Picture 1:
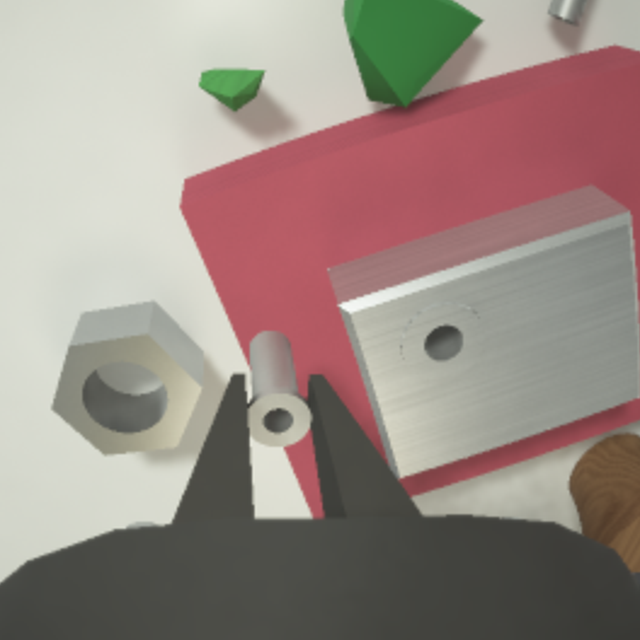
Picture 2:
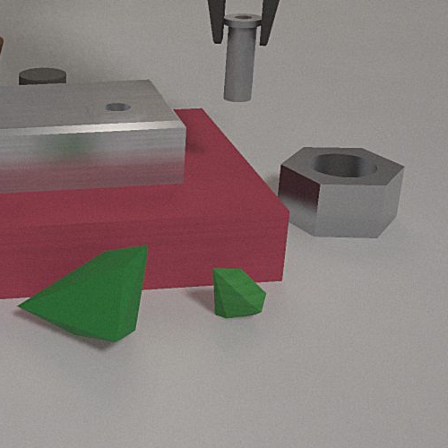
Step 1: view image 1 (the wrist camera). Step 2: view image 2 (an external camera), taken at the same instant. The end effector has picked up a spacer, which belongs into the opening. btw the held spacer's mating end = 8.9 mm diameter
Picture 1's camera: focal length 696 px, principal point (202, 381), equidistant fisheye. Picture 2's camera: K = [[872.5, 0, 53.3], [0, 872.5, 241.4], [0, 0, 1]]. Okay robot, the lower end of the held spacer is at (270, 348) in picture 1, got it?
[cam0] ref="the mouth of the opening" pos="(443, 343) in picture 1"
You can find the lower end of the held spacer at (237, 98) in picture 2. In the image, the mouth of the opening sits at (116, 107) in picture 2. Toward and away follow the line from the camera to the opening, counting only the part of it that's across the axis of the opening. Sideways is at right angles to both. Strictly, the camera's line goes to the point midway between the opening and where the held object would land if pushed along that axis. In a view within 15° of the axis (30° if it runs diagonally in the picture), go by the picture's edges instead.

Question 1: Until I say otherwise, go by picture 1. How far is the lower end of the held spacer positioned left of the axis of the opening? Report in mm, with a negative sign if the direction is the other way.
37
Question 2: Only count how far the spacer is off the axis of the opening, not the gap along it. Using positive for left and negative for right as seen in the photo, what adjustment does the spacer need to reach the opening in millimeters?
-37 mm
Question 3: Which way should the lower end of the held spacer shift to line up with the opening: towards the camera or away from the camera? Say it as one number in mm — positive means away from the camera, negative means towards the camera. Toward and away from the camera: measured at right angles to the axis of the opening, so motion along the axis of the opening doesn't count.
17
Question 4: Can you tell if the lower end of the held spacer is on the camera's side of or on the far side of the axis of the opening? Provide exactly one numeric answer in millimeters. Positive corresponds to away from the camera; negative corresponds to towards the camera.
-17
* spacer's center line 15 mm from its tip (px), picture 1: (274, 387)
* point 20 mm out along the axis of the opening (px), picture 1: (469, 391)
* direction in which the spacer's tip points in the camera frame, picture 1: [0.03, -0.54, 0.84]
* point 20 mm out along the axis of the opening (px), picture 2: (117, 49)
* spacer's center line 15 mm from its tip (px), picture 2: (240, 52)
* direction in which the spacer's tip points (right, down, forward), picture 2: [0.02, 0.90, 0.44]
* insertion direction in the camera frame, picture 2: [0.02, 0.90, 0.44]
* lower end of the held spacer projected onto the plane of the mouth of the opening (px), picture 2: (235, 116)
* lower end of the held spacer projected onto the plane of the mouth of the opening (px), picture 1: (268, 334)
